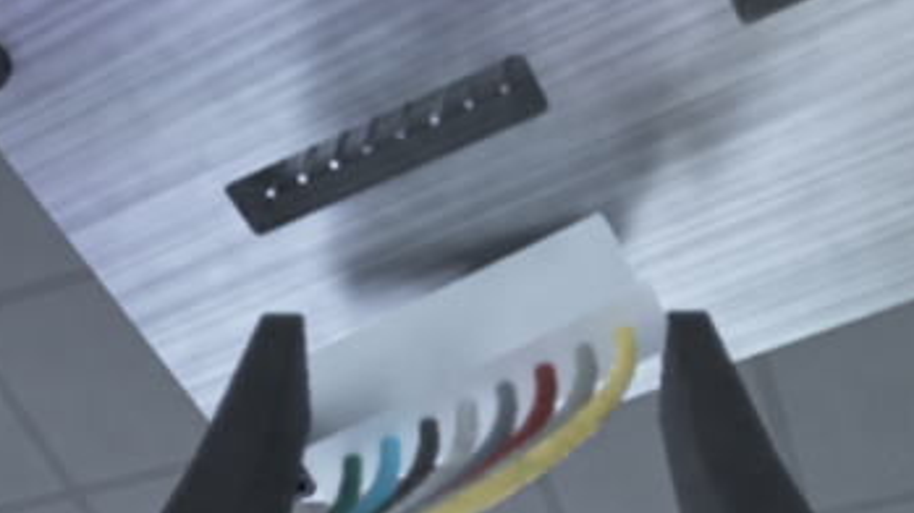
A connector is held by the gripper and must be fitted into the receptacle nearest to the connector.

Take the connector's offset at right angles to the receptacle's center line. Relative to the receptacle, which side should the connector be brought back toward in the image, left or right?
Left

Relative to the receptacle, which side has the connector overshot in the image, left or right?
Right

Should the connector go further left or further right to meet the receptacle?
left

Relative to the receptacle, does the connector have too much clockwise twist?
Yes.

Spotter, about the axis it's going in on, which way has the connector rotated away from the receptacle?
Clockwise

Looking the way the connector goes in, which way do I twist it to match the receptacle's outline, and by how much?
Counterclockwise, 2°

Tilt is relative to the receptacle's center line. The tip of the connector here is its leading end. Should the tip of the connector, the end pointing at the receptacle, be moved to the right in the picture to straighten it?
Yes

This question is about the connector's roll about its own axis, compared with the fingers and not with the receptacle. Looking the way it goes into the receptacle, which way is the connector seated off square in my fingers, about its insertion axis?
Counterclockwise

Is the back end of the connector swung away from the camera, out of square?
No

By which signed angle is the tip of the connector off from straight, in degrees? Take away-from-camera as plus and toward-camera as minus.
+13°

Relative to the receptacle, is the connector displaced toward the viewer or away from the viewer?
Away from the viewer

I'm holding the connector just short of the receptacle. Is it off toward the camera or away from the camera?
It's off away from the camera.

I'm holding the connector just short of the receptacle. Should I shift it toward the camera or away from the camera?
I should shift it toward the camera.
